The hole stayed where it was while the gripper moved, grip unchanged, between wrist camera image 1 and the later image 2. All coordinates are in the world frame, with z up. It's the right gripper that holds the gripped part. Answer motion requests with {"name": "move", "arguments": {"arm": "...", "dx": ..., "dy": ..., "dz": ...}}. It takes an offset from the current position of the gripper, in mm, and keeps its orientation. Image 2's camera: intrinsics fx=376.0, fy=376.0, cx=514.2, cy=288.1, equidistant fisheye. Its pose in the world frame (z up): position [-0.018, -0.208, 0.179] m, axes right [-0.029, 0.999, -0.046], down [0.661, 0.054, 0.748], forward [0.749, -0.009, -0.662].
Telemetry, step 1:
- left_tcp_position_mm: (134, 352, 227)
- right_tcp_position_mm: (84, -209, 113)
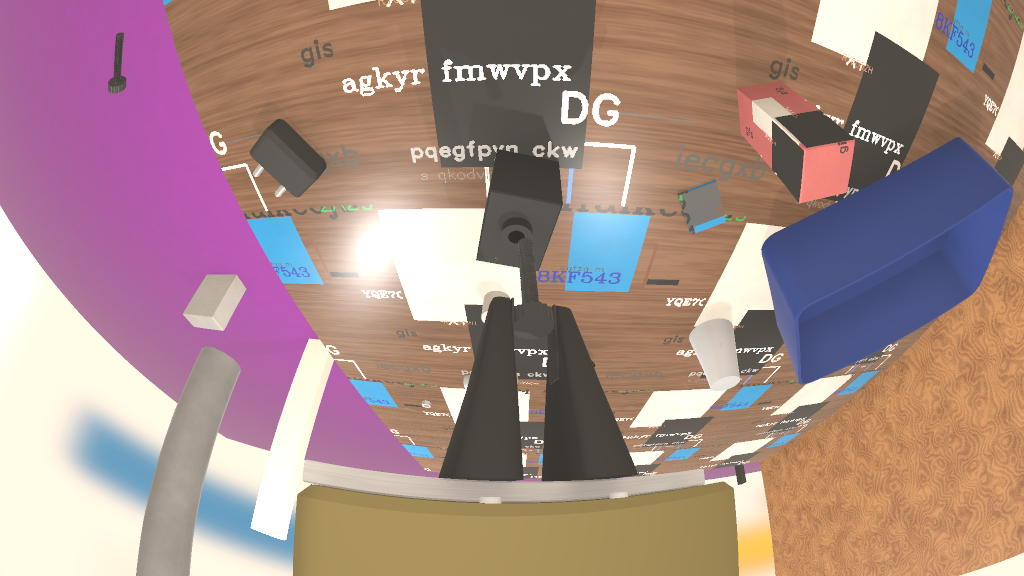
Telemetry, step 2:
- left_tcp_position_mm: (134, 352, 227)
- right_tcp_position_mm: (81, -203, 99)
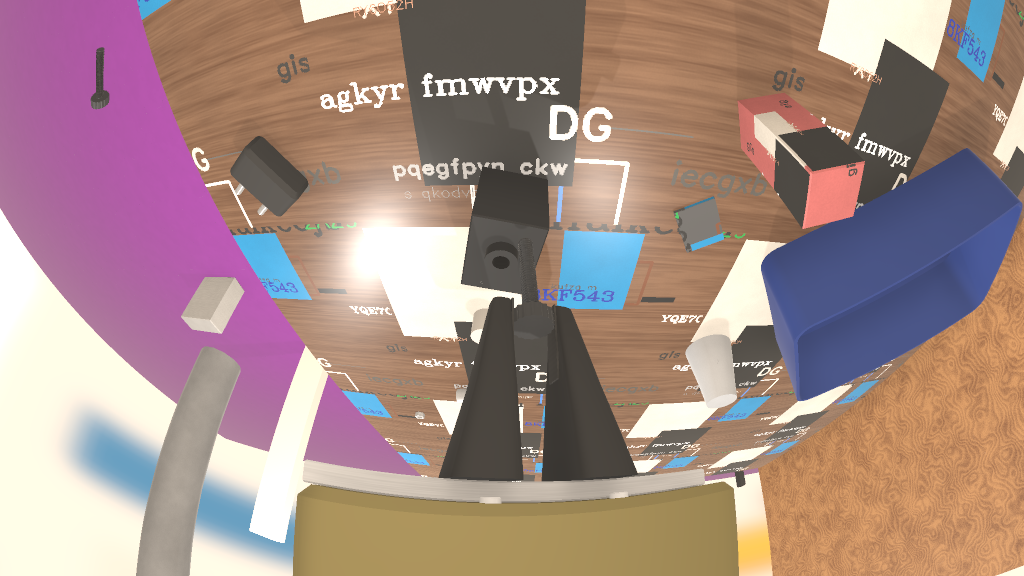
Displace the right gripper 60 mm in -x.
{"name": "move", "arguments": {"arm": "right", "dx": -60, "dy": 0, "dz": 0}}

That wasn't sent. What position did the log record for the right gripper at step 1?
(84, -209, 113)
